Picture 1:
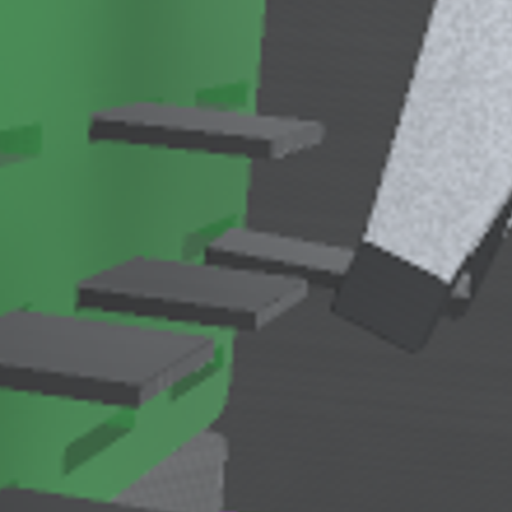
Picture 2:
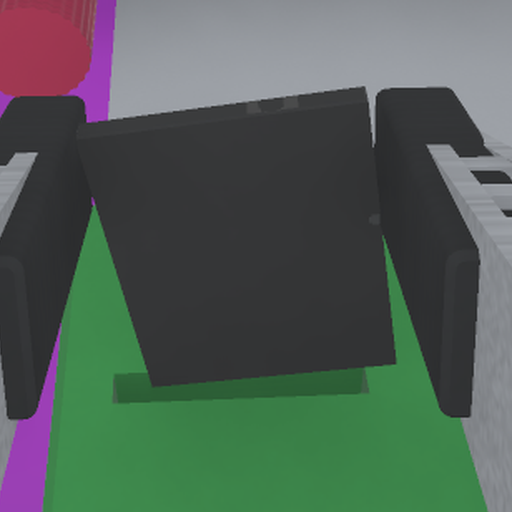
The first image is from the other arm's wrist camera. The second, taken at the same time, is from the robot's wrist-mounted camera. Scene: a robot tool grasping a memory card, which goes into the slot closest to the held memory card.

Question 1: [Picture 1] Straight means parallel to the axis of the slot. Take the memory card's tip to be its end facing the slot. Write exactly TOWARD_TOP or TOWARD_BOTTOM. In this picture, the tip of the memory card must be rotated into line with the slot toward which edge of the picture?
TOWARD_BOTTOM

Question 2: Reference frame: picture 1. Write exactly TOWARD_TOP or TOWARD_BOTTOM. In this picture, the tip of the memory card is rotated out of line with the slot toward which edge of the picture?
TOWARD_TOP

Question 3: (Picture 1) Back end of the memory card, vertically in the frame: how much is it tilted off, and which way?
3.5°, down

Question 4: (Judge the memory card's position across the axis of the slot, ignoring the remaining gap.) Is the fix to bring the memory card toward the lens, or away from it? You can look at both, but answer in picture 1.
Away from the lens, 3.2 mm.

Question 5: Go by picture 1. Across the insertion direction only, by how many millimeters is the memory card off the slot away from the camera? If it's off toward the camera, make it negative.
-3.2 mm

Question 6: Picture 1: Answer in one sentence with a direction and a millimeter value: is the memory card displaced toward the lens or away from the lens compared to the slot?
It is displaced 3.2 mm toward the lens.

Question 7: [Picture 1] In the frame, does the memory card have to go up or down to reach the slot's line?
It has to go up in the frame.

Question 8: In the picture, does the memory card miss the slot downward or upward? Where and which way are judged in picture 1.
It misses downward in the picture.

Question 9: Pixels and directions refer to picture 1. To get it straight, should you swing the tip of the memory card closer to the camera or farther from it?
farther

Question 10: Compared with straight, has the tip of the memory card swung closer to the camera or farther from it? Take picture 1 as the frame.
closer
